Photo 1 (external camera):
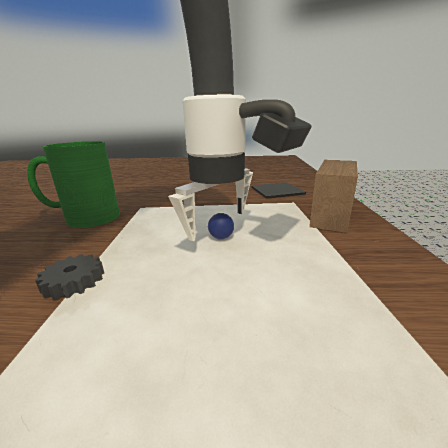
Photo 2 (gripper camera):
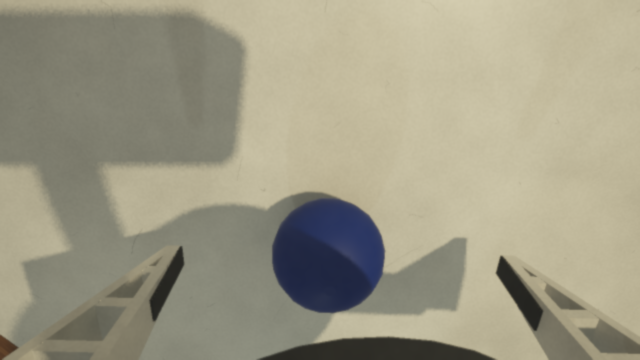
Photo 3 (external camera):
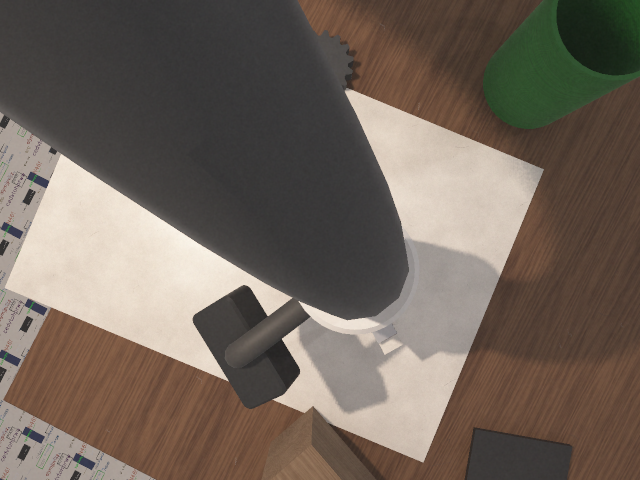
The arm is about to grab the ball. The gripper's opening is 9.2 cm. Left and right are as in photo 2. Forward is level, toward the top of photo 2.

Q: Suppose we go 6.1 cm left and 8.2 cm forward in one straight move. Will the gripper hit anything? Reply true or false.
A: true
